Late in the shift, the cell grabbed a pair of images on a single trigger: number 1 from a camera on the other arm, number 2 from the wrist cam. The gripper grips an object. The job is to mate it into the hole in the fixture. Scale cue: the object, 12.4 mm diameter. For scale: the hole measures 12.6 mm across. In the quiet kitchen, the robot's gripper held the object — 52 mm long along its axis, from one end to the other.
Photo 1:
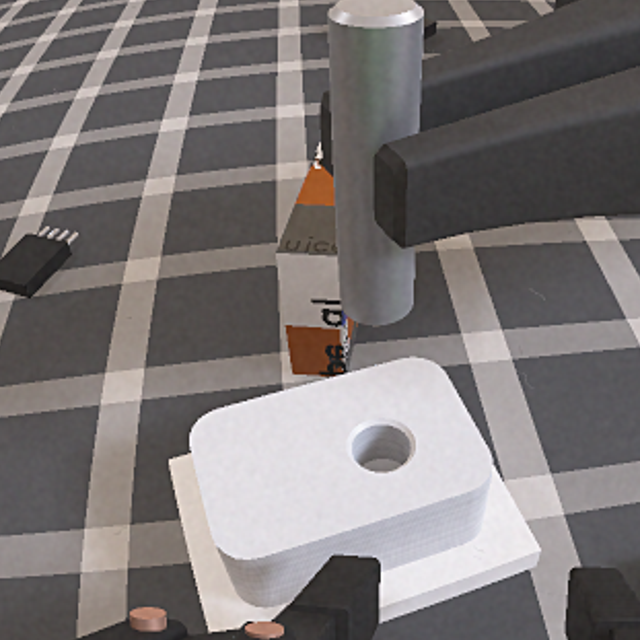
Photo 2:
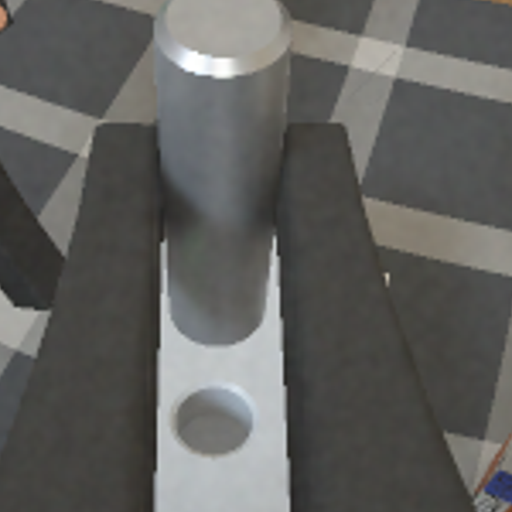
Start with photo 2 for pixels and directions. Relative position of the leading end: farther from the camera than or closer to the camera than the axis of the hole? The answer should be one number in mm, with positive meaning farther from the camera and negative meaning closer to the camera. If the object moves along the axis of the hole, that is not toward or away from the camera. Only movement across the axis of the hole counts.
0.0
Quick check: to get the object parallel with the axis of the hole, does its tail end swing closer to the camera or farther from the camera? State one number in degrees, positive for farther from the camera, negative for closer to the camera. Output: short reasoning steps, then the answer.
Leading end at [217, 309]
50 mm back along its center line: [223, 36]
If it were straight, that would be at [222, 36]
The difference has a component of 0.3 px closer to the camera
At about 7.68 px/mm, that's 0.3 / 7.68 = 0.0 mm
Its tail end leans asin(0.0 / 50) = 0° that way
Answer: 0
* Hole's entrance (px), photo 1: [381, 445]
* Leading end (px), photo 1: [376, 305]
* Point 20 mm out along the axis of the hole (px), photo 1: [379, 380]
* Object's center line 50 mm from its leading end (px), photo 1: [376, 20]
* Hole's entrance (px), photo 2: [214, 418]
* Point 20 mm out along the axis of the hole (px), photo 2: [215, 369]
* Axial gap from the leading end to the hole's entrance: 38.7 mm
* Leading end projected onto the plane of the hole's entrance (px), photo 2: [214, 418]
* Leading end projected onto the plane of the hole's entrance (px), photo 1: [380, 444]
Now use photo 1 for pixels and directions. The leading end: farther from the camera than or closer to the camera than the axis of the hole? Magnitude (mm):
Farther, 0.1 mm
